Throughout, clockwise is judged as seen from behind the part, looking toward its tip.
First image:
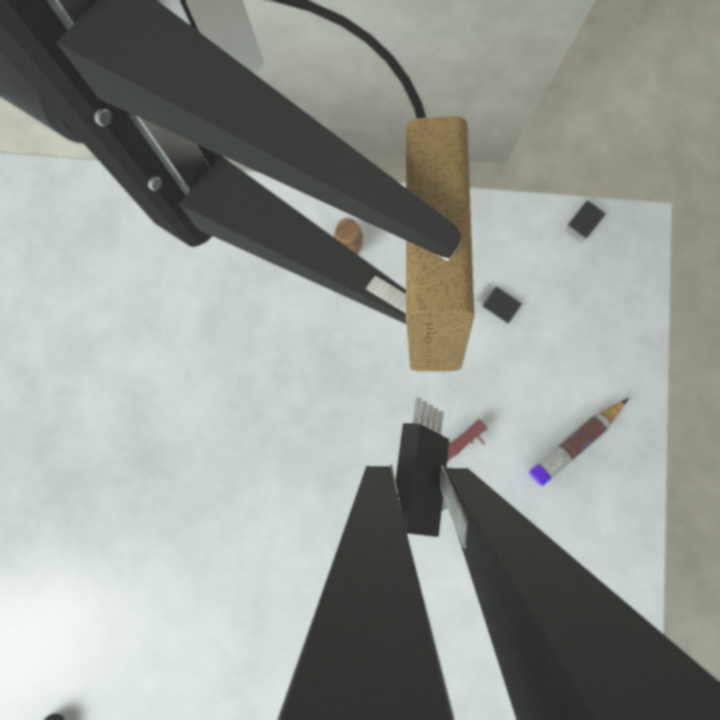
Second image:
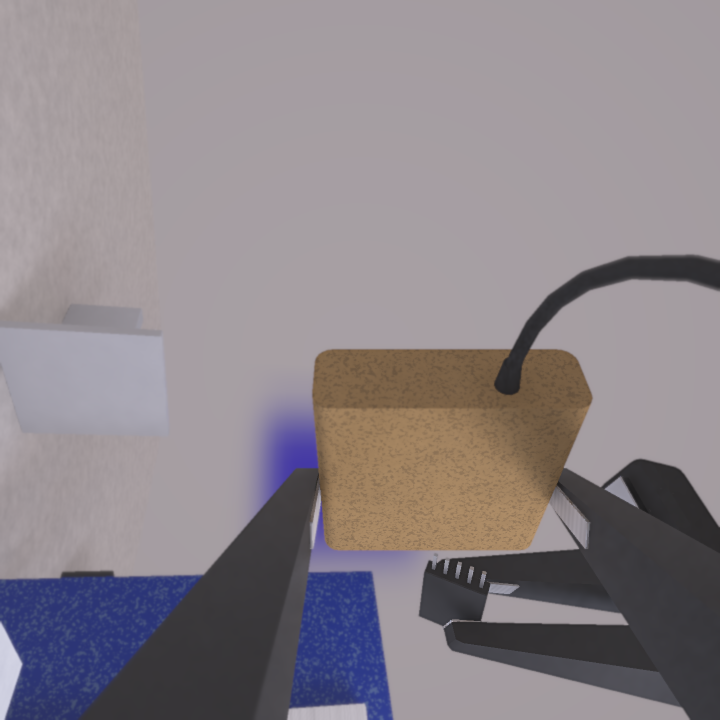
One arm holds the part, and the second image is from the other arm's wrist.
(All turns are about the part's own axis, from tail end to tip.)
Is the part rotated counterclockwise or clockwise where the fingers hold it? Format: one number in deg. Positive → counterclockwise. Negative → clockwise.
32
